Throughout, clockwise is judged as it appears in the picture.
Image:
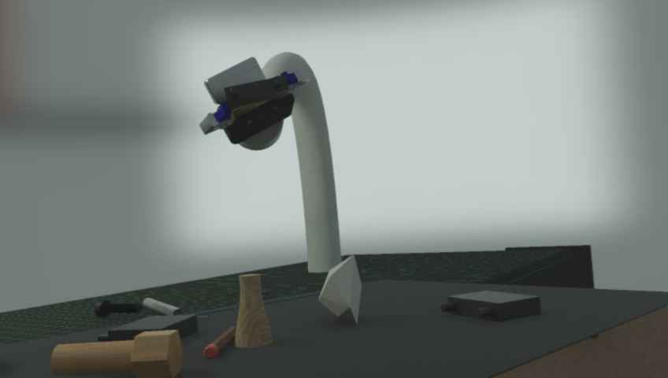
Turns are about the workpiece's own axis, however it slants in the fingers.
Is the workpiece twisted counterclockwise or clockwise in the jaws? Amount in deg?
Clockwise, 16°

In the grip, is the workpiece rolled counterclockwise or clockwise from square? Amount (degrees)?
Clockwise, 16°
